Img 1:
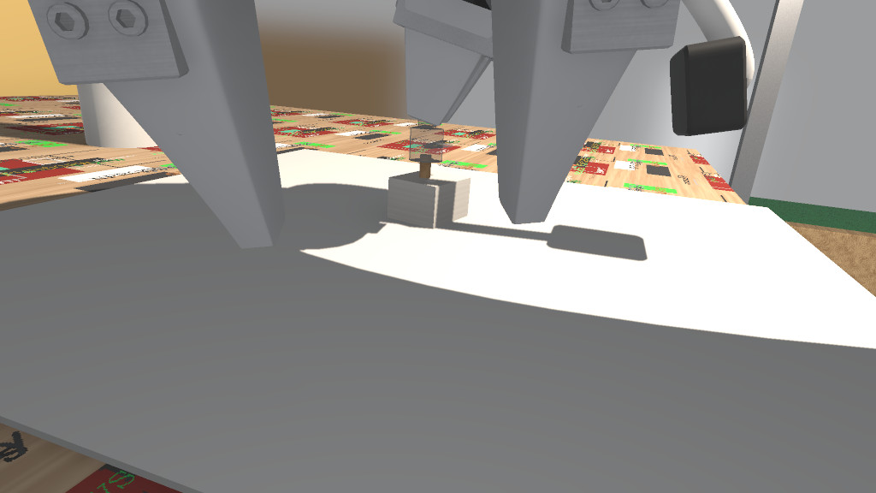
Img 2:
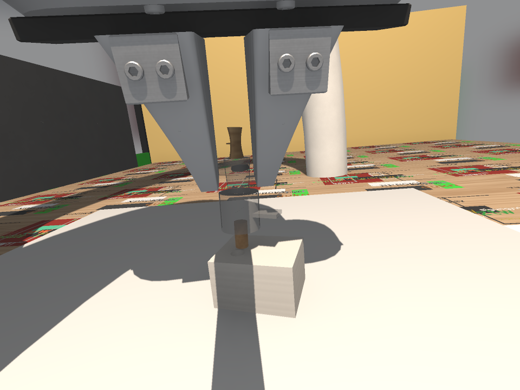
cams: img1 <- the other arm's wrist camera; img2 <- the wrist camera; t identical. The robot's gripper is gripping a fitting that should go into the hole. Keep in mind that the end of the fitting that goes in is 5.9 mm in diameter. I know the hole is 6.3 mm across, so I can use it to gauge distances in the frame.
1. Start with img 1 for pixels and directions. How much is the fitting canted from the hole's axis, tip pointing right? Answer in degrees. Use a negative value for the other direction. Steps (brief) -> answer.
Tip at [424, 177]
20 mm back along its center line: [426, 138]
If it were straight, that would be at [427, 139]
The difference has a component of 0.4 px left
At about 1.94 px/mm, that's 0.4 / 1.94 = 0.2 mm
Its tail end leans asin(0.2 / 20) = 1° that way, so its tip points right
=> +1

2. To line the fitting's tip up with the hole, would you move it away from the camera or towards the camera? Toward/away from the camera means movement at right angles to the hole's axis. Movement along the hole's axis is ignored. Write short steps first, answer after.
Img 1: tip at [424, 177], hole at [431, 181]
Img 2: tip at [242, 246], hole at [237, 253]
Let g be the gap along the axis, d the offset away from img 1's camera, and s the offset to the right in img 1
s ≈ -3.4 mm
In img 1 it looks 1.7 mm out along the axis: 0.98 g + 0.2 d = 1.7
In img 2 it looks 2.3 mm across the axis (right is positive): 0.99 d + 0.16 s = 2.3
Solving: g = 1.1 mm, d = 2.9 mm
=> Towards

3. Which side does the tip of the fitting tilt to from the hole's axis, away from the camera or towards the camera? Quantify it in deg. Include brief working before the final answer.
If it were straight, the fitting would be seen about 79° from end-on
It's seen about 81° from end-on
Its tail end leans 81 - 79 = 2° away from the camera, so its tip points towards the camera
=> Towards, 2 deg

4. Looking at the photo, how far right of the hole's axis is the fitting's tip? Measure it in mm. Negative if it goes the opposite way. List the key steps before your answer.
Tip at [424, 177], hole at [431, 181]
Gap along the axis ≈ 1.2 mm
Pushed straight in, it lands at [424, 179]
Its miss has a component of 6.5 px left
Scale that way ≈ 1.9 px/mm
Offset = 6.5 / 1.9 = 3.4 mm
=> -3.4
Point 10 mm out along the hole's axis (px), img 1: [432, 162]
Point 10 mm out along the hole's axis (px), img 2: [235, 231]
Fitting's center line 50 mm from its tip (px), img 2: [235, 133]
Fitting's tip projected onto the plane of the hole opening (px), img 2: [242, 248]

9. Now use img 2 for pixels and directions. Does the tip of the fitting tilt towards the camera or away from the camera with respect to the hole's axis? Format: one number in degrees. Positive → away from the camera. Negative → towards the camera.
-1
